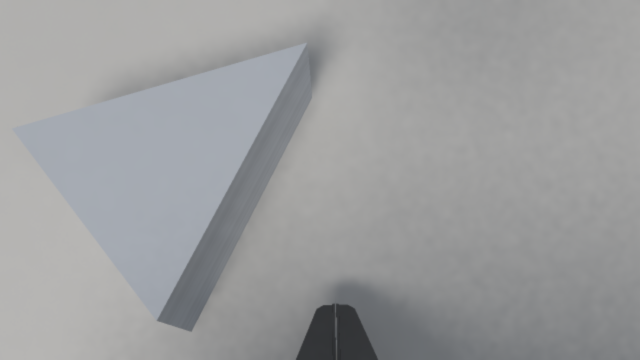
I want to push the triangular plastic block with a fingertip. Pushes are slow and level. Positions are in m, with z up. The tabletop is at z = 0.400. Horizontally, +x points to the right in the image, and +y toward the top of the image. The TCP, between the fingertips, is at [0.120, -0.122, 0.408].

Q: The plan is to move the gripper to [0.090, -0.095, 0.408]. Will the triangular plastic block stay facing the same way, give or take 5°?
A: Yes

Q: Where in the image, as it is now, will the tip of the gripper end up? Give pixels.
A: [209, 198]

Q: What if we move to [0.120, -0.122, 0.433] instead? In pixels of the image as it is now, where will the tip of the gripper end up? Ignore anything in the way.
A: [335, 293]
